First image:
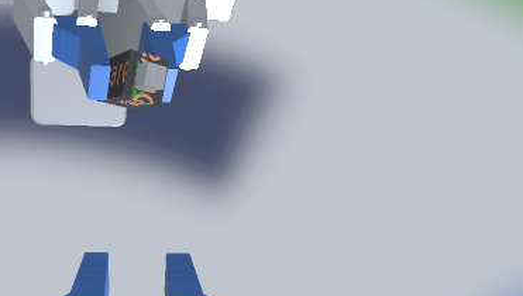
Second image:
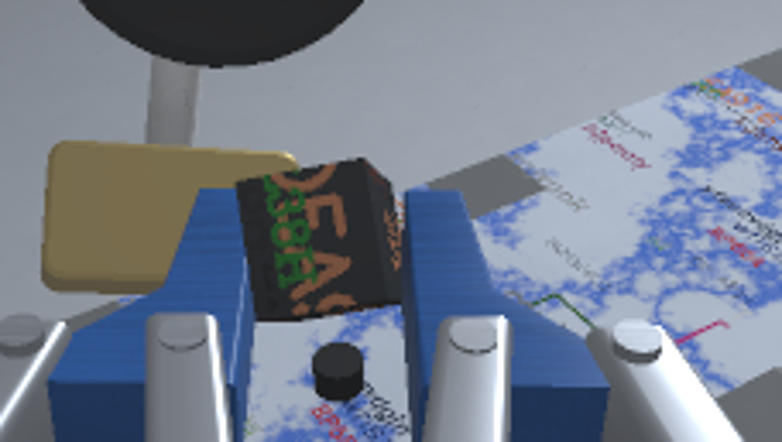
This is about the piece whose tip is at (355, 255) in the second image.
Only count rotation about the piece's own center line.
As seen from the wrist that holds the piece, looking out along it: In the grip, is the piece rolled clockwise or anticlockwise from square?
anticlockwise
